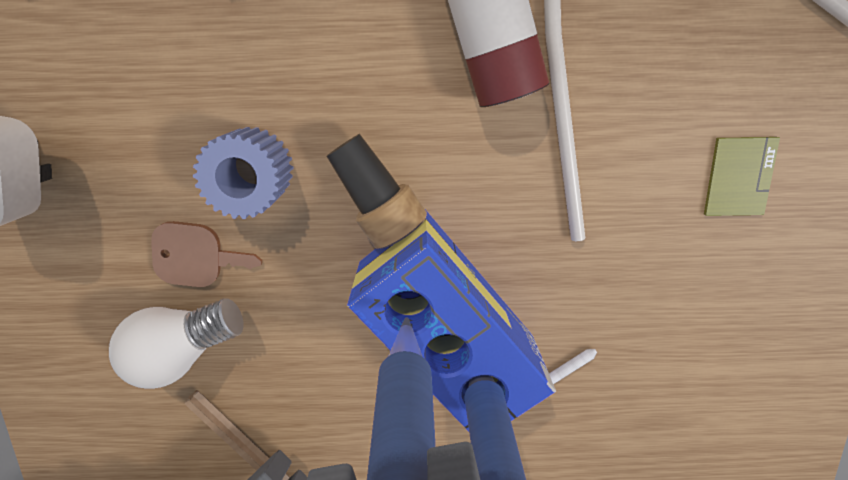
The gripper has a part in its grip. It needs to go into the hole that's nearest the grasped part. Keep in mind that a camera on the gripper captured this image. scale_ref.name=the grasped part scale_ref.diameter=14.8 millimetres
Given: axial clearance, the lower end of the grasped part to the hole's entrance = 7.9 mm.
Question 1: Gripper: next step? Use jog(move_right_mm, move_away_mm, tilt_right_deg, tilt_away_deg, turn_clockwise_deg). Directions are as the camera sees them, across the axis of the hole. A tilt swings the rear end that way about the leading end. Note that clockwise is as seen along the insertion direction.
jog(0.3, 1.8, 0, 0, 0)
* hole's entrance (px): x=407, y=313
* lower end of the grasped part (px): x=406, y=319
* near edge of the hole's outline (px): x=408, y=292
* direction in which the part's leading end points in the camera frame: [-0.01, -0.33, 0.95]
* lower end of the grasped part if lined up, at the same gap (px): x=407, y=324
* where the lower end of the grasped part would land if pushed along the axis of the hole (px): x=407, y=308
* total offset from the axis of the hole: 2 mm
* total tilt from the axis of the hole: 0°
